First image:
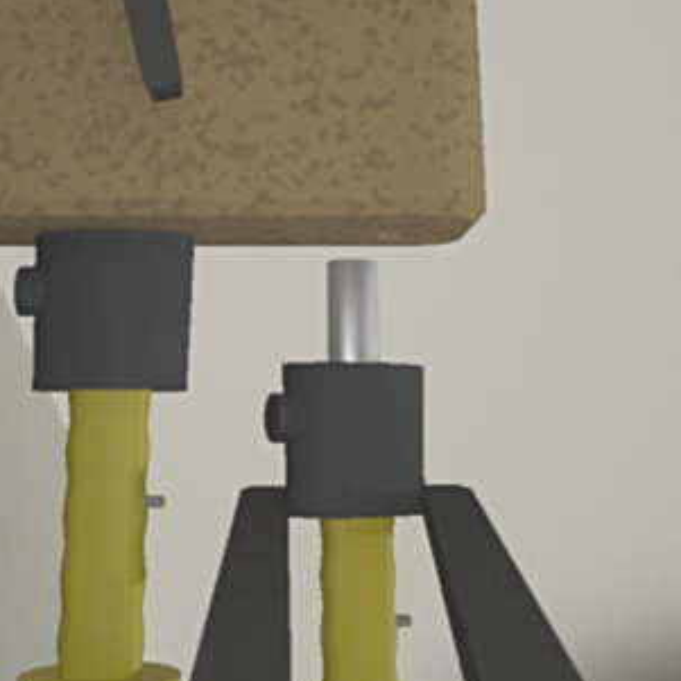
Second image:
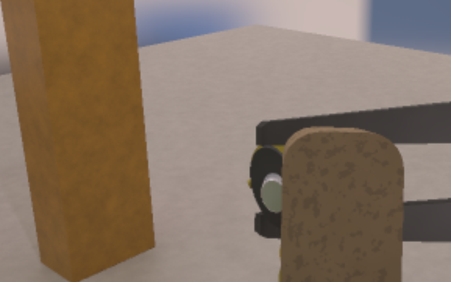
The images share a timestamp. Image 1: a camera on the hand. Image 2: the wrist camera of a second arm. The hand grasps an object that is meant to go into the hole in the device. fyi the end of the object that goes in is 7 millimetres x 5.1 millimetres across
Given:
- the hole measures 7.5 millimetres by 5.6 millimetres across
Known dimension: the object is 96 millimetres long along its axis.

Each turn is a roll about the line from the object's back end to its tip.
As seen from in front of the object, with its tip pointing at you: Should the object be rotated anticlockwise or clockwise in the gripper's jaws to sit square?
Clockwise

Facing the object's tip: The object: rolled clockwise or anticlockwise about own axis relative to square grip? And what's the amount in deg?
19.2° anticlockwise

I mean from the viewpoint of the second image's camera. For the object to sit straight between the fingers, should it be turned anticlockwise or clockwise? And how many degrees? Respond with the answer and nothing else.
19.2° clockwise

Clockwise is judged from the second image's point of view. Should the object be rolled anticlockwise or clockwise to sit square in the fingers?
Clockwise
